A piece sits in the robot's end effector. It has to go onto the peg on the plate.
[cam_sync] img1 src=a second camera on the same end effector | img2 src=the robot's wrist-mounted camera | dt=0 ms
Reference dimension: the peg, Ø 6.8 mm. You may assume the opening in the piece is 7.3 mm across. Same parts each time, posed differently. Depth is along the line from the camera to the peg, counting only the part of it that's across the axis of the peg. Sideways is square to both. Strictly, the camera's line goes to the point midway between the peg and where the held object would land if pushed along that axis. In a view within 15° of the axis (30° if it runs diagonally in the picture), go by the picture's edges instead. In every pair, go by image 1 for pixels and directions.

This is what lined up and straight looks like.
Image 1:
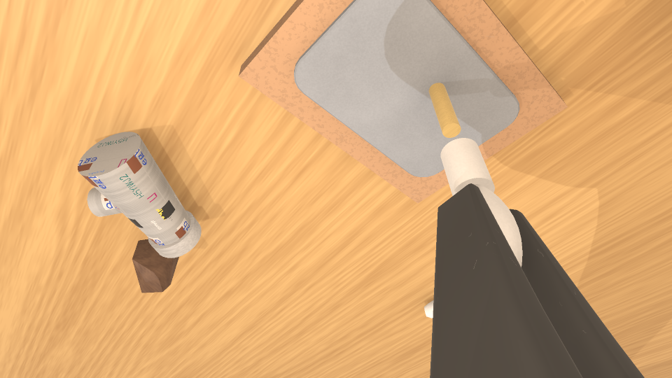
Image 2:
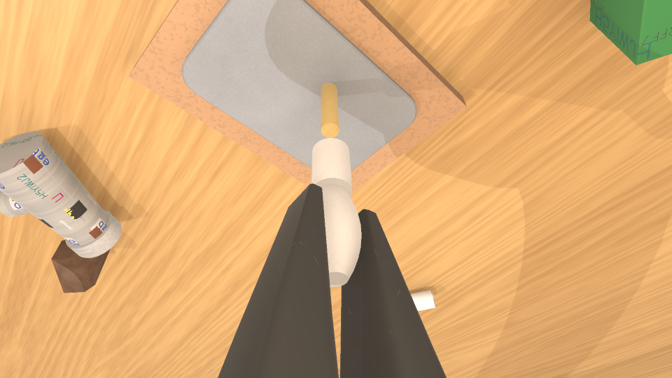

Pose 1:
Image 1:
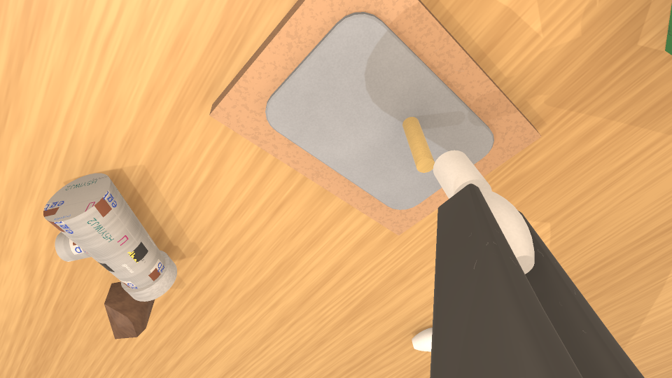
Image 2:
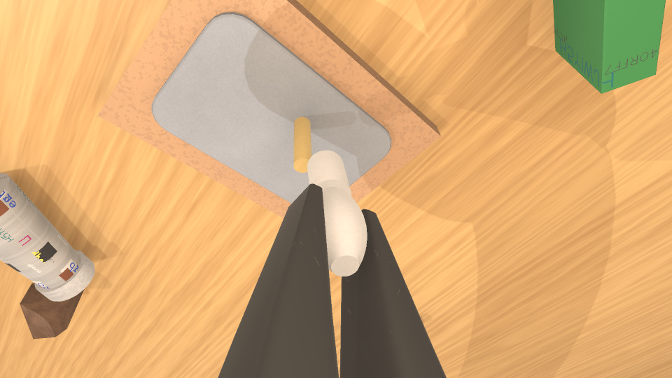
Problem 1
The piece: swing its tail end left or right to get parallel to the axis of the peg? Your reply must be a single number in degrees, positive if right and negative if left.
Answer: -7
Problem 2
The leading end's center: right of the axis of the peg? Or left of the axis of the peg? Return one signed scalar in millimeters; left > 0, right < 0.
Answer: -8.0
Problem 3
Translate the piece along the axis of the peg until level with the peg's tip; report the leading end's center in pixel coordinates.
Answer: (448, 161)
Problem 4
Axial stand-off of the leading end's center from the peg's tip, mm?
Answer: 2.9 mm

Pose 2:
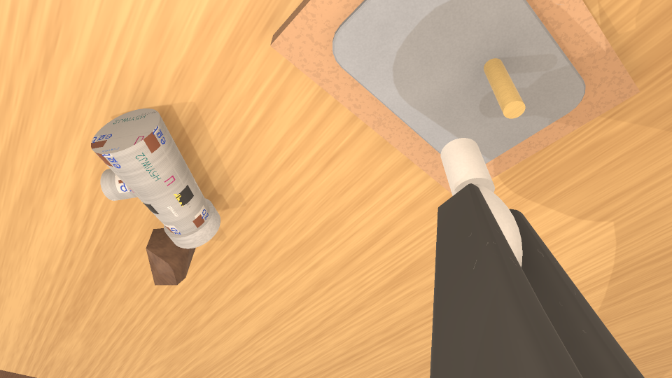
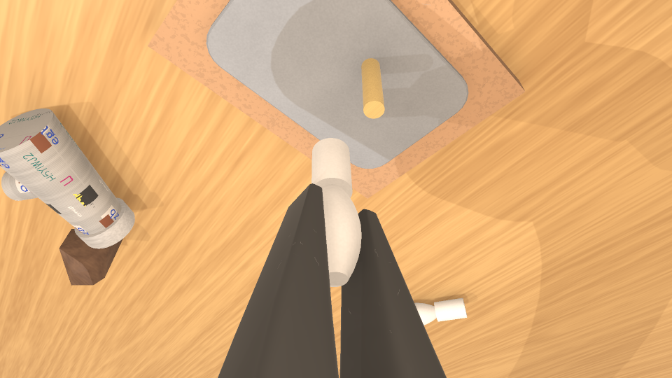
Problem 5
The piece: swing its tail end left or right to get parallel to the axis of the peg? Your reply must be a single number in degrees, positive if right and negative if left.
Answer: -2
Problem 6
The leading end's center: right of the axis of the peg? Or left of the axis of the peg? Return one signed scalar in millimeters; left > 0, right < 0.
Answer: 20.6
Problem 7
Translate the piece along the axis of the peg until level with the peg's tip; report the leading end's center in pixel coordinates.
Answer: (458, 151)
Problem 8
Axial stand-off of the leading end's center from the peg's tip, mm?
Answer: 0.4 mm

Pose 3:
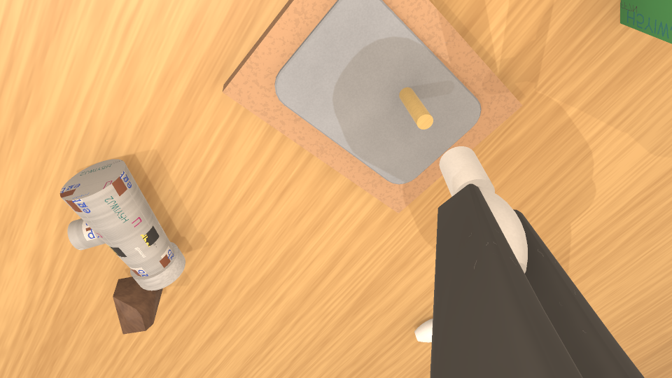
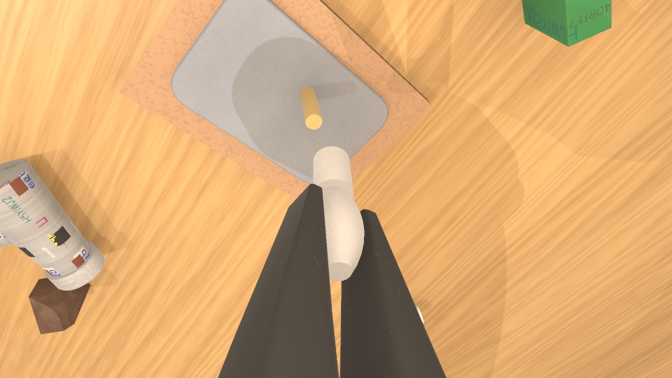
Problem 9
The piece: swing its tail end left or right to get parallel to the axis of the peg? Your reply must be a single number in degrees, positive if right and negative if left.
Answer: 5
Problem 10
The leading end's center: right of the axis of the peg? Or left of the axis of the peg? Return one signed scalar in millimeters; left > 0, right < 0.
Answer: -1.6
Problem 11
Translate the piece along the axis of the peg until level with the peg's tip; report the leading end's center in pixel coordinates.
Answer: (432, 126)
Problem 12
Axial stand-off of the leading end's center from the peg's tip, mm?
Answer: 26.7 mm

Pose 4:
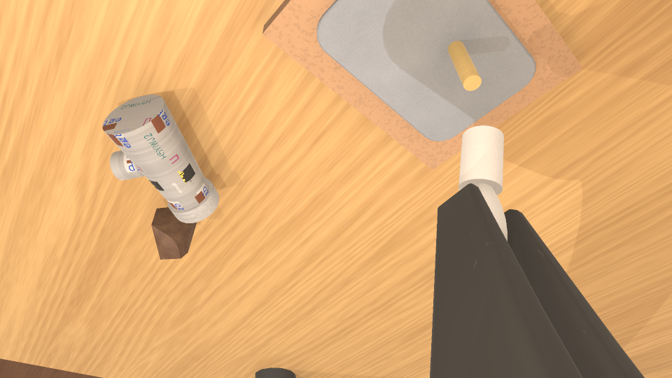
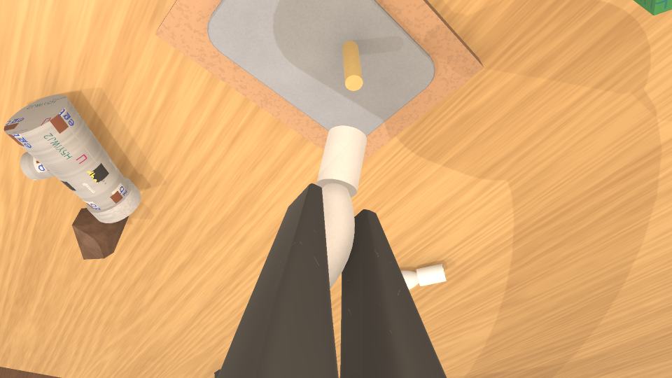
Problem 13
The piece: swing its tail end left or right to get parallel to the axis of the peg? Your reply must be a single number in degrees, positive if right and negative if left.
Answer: 21
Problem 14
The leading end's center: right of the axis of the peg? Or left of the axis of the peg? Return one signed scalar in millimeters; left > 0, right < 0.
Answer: 4.1
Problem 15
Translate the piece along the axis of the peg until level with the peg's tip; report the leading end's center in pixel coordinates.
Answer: (461, 87)
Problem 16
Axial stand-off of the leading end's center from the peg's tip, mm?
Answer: 29.6 mm

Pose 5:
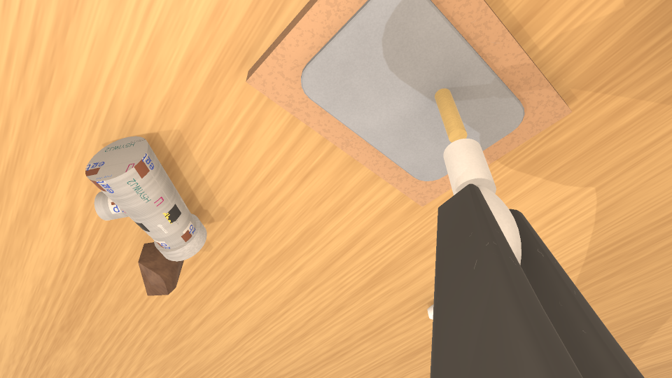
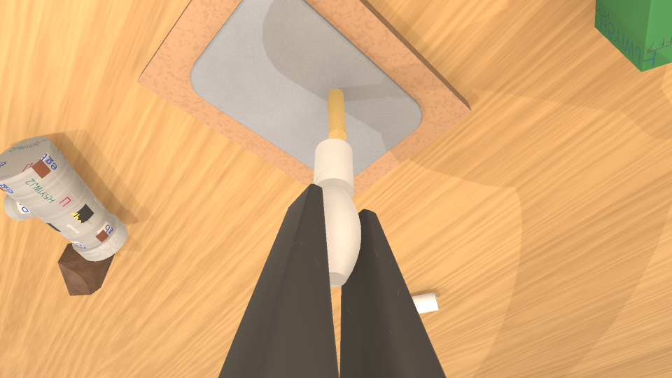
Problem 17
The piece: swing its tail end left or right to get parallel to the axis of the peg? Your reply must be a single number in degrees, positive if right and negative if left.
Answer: 2
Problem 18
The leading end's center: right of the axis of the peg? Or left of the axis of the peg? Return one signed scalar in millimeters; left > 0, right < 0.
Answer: 0.6
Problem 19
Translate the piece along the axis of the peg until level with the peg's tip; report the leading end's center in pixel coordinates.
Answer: (454, 132)
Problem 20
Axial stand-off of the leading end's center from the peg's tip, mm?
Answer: 11.4 mm
